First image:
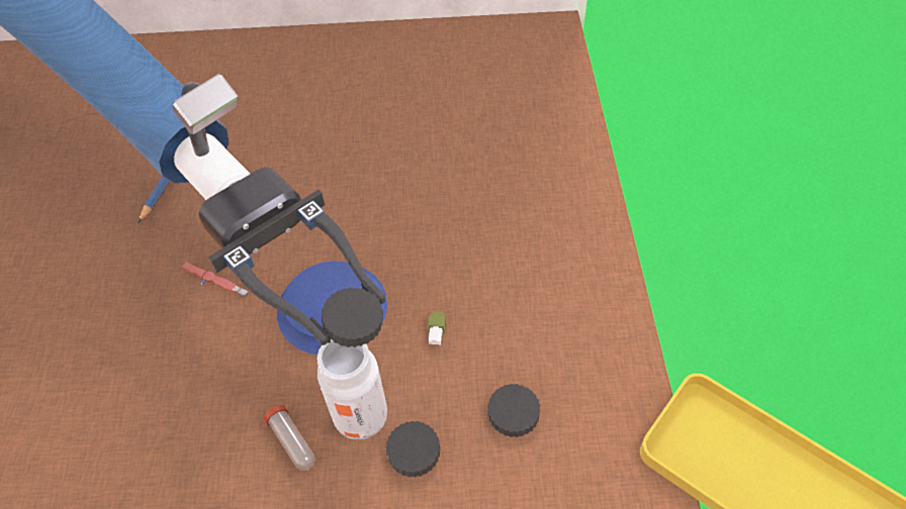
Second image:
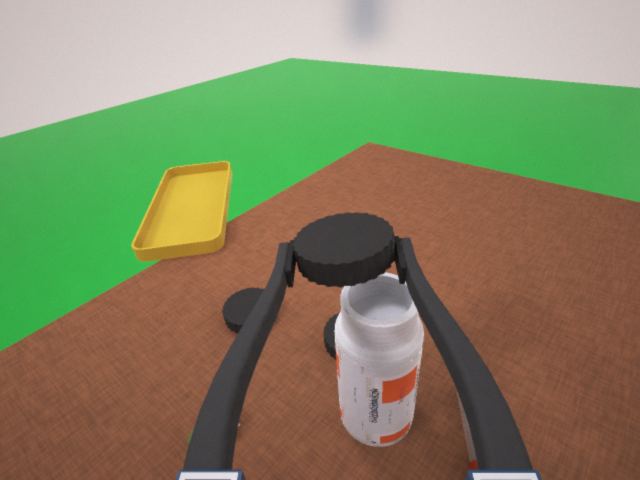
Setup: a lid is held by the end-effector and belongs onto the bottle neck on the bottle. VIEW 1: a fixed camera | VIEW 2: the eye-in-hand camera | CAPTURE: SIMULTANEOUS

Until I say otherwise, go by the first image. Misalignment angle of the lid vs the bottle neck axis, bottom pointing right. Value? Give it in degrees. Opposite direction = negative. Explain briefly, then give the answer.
Bottom at (352, 321)
10 mm back along its center line: (352, 314)
If it were straight, that would be at (350, 314)
The difference has a component of 1.6 px right
At about 1.3 px/mm, that's 1.6 / 1.3 = 1.2 mm
Its top leans asin(1.2 / 10) = 7° that way, so its bottom points left
Answer: -7
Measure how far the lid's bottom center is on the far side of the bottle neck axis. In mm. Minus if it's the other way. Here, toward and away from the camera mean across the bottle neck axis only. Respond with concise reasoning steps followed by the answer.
The first image: bottom at (352, 321), bottle neck at (342, 355)
The second image: bottom at (345, 256), bottle neck at (379, 296)
Let g be the gap along the axis, d the offset away from the first image's camera, and s the offset to the right in the first image
s ≈ 14.5 mm
In the first image it looks 23.8 mm out along the axis: 0.51 g + 0.86 d - 0.02 s = 23.8
In the second image it looks 18.0 mm out along the axis: 0.72 g - 0.66 d + 0.19 s = 18.0
Solving: g = 30.4 mm, d = 10.0 mm
Answer: 10.0
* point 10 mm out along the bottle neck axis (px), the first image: (341, 349)
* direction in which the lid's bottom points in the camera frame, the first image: [-0.10, 0.60, 0.79]
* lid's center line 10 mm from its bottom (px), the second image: (343, 239)
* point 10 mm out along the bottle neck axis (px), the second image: (380, 282)
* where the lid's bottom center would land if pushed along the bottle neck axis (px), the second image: (347, 301)
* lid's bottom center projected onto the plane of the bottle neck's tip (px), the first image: (357, 340)
